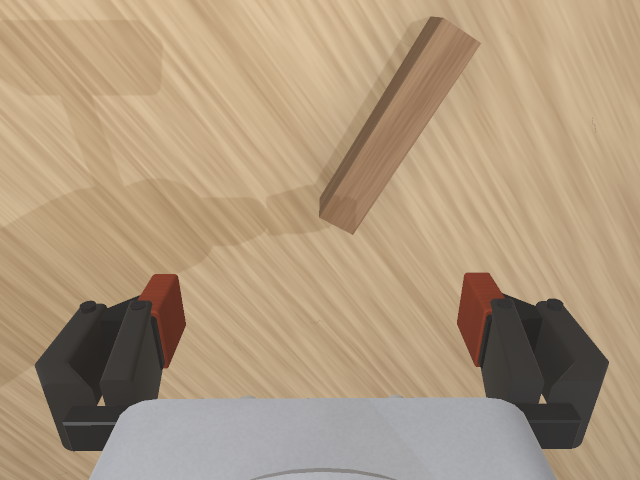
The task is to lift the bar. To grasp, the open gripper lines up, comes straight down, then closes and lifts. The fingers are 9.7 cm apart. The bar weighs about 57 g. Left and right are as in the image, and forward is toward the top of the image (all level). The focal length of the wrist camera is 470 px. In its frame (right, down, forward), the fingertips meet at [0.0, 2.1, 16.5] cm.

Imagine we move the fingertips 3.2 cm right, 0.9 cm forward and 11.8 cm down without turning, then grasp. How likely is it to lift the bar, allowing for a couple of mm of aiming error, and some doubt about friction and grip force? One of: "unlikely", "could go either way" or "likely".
unlikely

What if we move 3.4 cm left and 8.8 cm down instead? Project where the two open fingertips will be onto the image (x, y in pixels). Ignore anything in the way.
[162, 204] and [349, 203]

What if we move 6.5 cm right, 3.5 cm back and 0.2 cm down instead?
[362, 372] and [613, 371]

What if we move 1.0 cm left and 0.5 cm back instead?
[157, 311] and [430, 310]

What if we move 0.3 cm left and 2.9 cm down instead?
[193, 260] and [433, 259]

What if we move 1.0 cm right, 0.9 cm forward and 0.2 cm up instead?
[206, 281] and [494, 279]

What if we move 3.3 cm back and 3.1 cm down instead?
[210, 324] and [430, 322]
